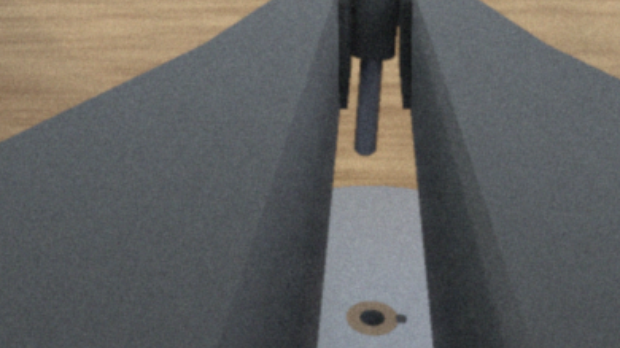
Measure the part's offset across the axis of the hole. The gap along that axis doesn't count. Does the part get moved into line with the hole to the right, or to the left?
right
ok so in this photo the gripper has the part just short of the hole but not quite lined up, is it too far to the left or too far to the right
too far to the left
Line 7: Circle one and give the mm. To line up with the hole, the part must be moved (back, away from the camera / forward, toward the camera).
Forward, toward the camera, 6 mm
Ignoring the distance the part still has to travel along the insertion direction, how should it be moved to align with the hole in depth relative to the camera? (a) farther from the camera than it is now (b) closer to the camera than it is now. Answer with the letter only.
b
